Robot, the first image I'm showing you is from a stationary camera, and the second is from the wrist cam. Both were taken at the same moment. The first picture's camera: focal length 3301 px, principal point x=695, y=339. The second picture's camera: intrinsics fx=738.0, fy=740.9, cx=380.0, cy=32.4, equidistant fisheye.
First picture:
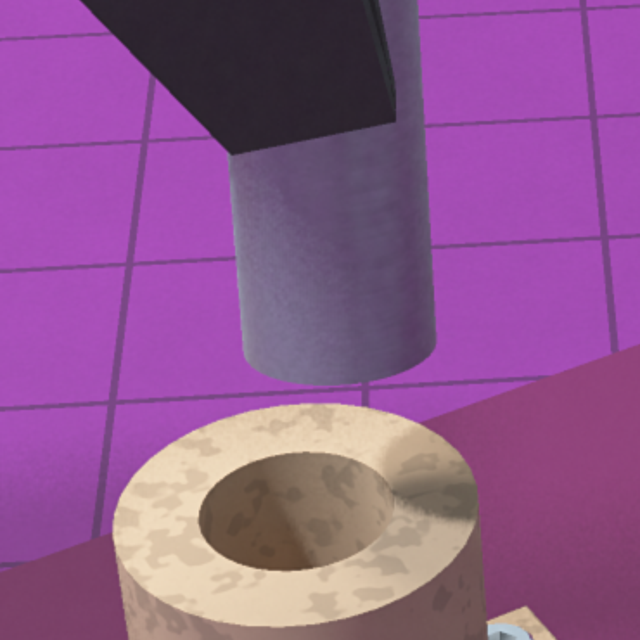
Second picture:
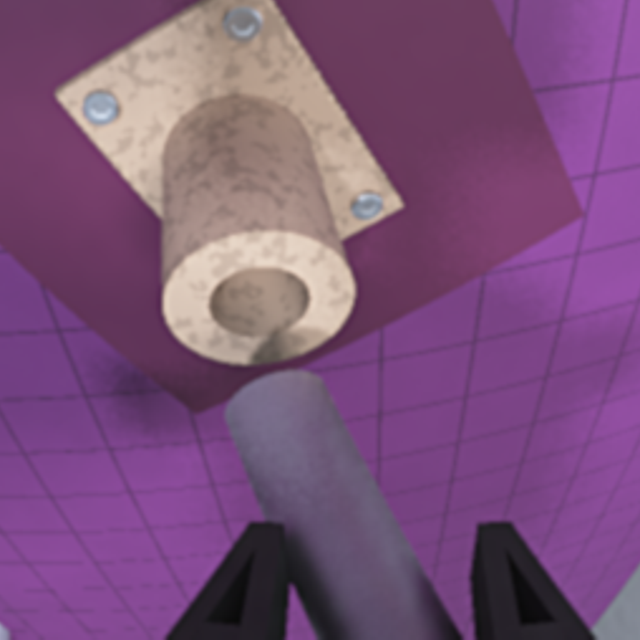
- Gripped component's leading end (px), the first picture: x=340, y=344
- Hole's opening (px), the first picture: x=296, y=510
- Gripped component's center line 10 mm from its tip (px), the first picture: x=331, y=209
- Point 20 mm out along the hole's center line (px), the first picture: x=270, y=275
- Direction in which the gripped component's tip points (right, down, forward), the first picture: [0.02, 0.91, 0.41]
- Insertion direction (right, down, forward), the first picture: [0.02, 0.82, 0.57]
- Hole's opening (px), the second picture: x=259, y=303
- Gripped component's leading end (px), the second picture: x=276, y=404
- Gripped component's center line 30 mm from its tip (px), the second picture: x=375, y=612
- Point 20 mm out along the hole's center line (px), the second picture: x=281, y=423
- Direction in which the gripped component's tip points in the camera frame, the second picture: [-0.41, -0.42, 0.81]
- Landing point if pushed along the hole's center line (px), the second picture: x=262, y=324
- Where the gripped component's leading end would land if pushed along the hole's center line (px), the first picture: x=356, y=507
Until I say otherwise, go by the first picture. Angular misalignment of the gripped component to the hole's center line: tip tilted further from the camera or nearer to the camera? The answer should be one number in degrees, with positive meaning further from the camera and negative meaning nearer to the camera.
-10
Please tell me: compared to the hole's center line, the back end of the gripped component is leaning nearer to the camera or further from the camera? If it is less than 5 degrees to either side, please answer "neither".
Further
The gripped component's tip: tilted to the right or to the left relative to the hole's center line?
Left
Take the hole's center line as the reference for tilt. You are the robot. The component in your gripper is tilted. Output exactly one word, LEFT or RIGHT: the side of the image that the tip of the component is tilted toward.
LEFT
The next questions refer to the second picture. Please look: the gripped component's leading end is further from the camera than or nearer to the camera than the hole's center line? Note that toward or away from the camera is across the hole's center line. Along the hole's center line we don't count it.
Further
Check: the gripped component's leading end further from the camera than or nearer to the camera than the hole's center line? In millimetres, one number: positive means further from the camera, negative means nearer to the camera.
4.3
